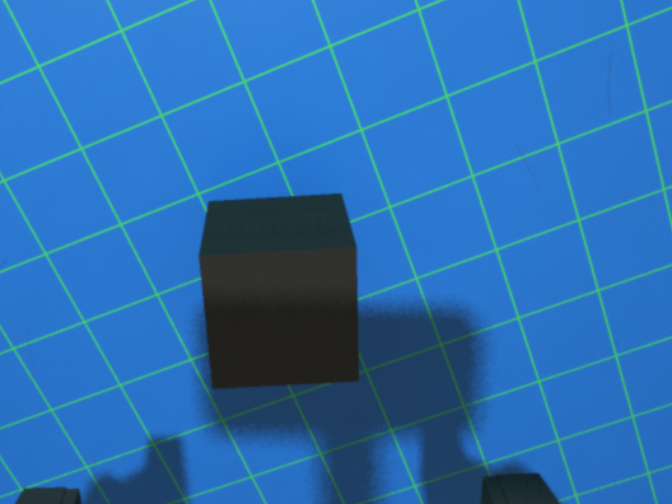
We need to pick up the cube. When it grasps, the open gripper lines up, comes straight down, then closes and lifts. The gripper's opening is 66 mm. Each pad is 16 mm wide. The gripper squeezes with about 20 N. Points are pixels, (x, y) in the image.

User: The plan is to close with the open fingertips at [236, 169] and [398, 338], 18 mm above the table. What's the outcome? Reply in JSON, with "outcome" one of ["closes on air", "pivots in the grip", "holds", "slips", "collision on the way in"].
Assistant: {"outcome": "slips"}
